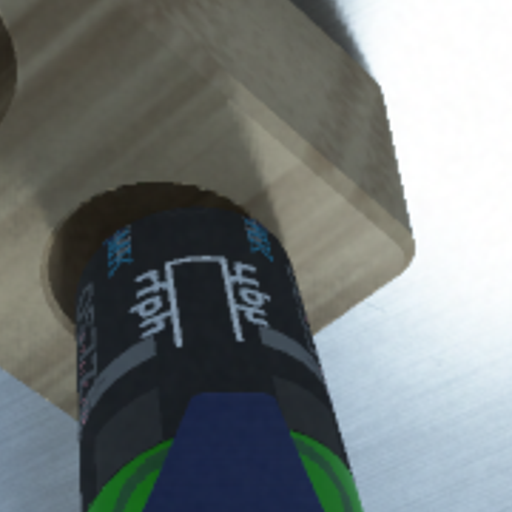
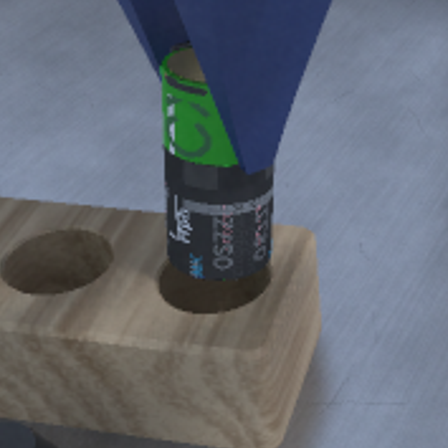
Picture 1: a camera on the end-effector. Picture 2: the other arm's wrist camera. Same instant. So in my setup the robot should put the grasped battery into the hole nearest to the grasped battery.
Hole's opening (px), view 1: (161, 278)
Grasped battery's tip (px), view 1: (185, 295)
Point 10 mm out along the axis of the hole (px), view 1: (156, 341)
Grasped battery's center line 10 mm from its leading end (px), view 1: (195, 358)
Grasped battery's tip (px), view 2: (219, 253)
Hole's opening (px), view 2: (213, 275)
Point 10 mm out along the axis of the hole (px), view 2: (208, 244)
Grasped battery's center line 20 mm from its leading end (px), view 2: (219, 182)
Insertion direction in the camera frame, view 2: [0.03, 0.78, 0.63]
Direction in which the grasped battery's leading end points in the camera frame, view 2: [-0.08, 0.84, 0.53]
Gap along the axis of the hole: 4 mm
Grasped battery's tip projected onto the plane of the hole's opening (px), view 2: (221, 267)
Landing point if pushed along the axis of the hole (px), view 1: (187, 267)
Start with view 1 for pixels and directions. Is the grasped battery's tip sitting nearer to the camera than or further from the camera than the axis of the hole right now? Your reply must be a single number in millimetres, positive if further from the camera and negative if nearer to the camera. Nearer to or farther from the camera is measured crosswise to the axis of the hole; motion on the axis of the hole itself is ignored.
-2
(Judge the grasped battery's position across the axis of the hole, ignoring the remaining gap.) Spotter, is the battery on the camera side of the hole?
Yes
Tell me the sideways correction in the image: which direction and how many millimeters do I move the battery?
Left, 3 mm
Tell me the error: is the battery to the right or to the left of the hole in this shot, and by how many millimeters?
To the right, 3 millimeters
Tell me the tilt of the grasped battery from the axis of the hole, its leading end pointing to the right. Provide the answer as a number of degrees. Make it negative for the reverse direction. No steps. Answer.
-8.4
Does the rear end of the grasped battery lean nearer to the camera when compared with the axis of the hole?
Yes
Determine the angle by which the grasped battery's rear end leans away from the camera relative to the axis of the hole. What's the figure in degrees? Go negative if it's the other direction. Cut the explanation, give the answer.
-2.8
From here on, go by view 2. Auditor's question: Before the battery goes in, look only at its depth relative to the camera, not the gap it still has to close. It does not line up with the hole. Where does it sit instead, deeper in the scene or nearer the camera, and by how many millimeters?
Deeper in the scene, 3 mm
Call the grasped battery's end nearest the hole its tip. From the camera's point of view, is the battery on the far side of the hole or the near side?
The far side
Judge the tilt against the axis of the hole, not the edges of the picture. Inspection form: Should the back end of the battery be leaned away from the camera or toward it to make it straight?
The back end should be leaned 5.4° toward the camera.
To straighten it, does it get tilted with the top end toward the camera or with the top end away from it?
Top toward
